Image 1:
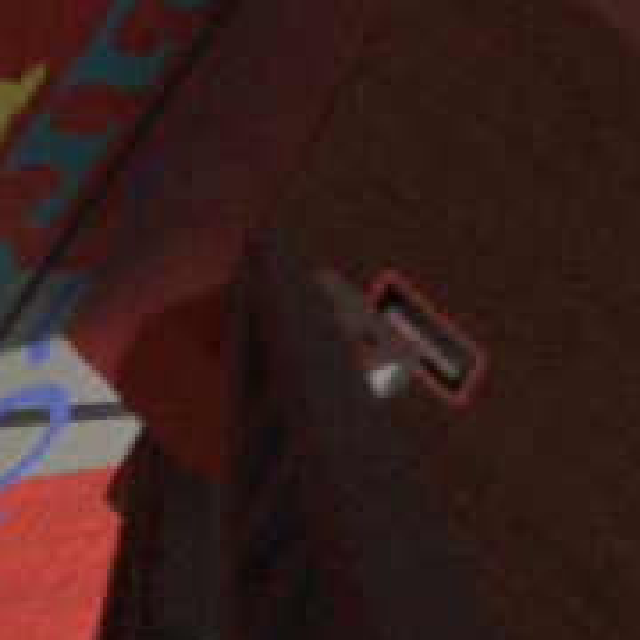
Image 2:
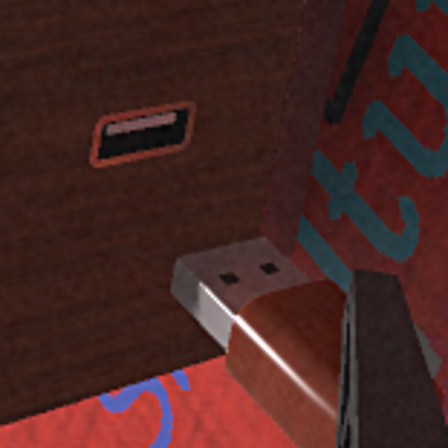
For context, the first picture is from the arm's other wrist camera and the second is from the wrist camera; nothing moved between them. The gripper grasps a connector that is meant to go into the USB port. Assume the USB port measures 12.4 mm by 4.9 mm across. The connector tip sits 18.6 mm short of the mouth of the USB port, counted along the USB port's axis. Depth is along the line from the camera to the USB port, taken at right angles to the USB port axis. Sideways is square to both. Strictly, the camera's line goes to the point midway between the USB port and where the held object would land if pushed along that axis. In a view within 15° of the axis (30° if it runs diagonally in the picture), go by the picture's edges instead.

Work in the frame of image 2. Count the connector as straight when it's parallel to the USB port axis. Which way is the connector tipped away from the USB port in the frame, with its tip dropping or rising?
rising
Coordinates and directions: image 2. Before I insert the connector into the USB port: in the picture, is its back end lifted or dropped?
Dropped
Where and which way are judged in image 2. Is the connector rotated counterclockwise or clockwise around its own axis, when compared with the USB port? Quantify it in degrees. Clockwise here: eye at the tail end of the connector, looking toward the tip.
0°
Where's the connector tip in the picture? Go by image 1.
(366, 328)
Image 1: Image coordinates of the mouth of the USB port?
(421, 337)
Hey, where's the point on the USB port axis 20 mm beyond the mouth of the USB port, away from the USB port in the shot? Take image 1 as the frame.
(318, 375)
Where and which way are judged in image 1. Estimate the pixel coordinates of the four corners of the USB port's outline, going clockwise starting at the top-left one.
(389, 279), (478, 359), (455, 397), (367, 315)
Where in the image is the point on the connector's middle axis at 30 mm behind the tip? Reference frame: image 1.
(188, 393)
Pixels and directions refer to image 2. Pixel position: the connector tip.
(217, 262)
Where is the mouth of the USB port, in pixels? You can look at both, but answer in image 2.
(144, 133)
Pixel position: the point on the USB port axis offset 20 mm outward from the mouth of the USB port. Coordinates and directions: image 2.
(242, 217)
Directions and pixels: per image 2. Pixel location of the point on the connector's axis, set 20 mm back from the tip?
(324, 368)
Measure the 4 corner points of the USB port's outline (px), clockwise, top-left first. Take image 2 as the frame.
(102, 123), (190, 107), (183, 142), (96, 160)
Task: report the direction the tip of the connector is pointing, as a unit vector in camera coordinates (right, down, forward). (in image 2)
[-0.61, -0.37, 0.70]
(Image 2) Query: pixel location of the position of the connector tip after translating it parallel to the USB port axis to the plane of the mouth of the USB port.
(127, 182)
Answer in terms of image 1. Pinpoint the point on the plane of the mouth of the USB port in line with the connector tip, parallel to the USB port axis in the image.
(459, 296)
